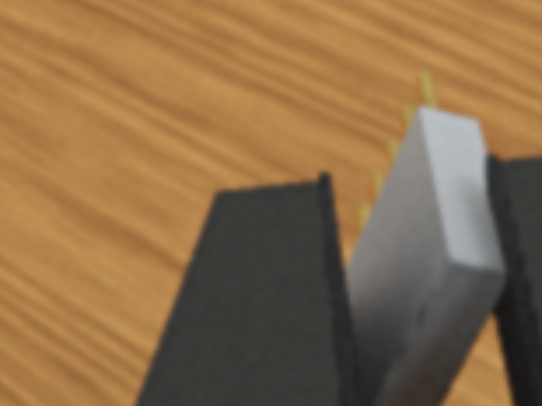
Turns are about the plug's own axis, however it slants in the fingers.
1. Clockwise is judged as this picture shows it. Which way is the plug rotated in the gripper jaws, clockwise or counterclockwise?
clockwise

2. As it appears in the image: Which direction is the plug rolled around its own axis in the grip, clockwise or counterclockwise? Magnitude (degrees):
clockwise, 25°

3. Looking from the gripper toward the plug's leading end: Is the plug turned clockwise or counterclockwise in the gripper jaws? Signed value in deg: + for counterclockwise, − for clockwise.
-25

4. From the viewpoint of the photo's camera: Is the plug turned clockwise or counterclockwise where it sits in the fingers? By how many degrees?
clockwise, 25°
